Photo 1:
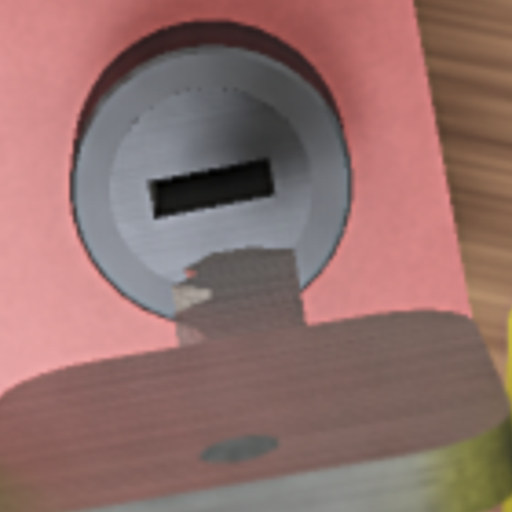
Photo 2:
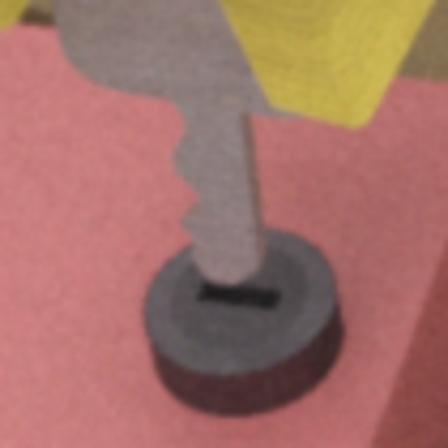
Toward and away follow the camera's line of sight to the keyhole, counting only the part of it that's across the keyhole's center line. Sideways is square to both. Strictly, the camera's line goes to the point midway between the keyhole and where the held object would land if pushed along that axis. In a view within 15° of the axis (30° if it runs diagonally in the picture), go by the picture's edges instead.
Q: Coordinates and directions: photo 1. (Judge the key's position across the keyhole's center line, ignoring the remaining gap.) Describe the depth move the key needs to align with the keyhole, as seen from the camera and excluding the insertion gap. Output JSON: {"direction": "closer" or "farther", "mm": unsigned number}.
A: {"direction": "closer", "mm": 3.2}
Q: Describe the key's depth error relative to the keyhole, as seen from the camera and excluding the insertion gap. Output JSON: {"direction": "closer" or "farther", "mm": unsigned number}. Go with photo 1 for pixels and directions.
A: {"direction": "farther", "mm": 3.2}
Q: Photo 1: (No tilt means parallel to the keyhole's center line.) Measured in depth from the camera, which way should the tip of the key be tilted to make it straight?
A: Toward the camera
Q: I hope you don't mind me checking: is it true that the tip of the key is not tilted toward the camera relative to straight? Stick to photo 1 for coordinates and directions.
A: Yes
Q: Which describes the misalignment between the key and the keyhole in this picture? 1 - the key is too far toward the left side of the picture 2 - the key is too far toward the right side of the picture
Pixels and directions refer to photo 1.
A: 2
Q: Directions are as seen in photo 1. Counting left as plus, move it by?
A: 1.2 mm
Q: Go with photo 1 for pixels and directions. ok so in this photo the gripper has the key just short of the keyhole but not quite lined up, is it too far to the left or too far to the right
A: too far to the right
